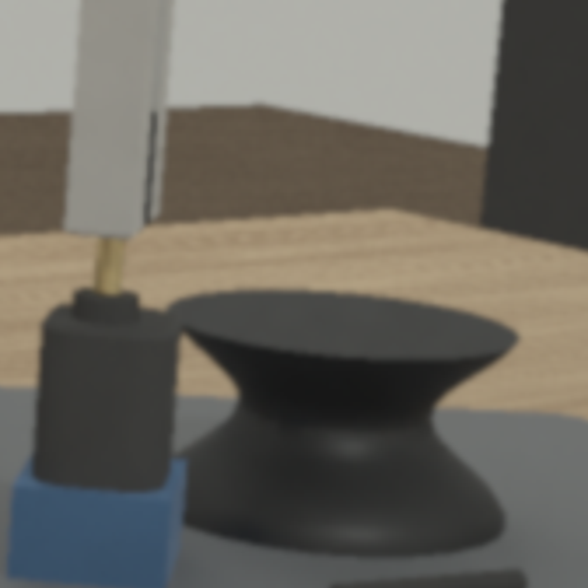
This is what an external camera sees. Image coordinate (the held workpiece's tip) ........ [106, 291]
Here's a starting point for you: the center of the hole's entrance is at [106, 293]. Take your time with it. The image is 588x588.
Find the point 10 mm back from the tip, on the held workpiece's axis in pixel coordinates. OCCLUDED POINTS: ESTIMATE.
[110, 247]
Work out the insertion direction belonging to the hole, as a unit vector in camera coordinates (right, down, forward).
[-0.07, 0.97, 0.23]
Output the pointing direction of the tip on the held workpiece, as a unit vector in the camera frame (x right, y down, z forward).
[-0.09, 0.98, 0.16]
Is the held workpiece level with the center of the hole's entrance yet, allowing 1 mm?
Yes
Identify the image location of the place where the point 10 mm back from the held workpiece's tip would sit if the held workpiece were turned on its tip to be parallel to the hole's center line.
[109, 248]
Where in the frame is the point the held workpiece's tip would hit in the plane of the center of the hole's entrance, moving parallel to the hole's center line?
[106, 293]
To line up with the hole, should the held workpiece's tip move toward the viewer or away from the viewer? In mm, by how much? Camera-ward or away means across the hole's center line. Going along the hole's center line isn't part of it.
Can't tell exactly from this view: somewhere between 4 mm toward and 14 mm away. A closer look or another angle would help.
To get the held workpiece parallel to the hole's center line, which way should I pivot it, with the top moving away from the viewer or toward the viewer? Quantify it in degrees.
Can't tell exactly from this view: somewhere between 10° toward and 19° away. A closer look or another angle would help.
